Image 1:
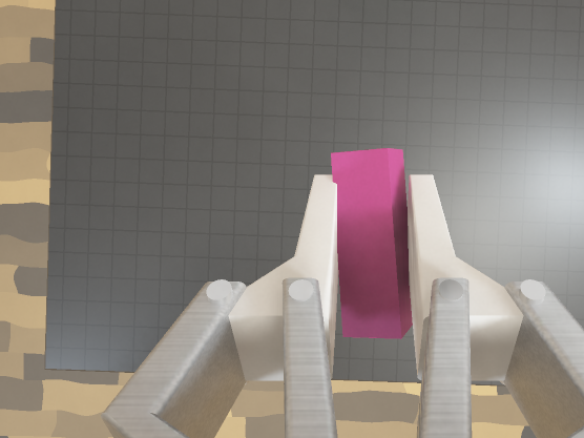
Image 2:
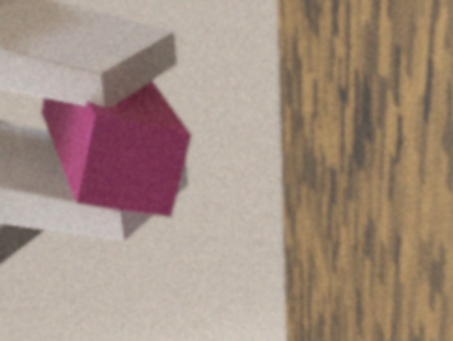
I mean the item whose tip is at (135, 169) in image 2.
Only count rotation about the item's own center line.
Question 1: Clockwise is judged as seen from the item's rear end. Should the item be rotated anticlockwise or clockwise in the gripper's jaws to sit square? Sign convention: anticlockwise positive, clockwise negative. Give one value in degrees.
-19

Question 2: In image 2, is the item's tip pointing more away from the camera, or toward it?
toward

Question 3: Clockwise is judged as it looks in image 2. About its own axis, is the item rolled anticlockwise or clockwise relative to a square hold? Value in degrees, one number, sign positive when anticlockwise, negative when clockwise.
-19

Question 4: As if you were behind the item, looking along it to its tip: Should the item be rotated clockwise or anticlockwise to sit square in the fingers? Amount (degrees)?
19° clockwise

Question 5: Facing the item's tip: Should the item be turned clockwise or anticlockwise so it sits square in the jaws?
anticlockwise
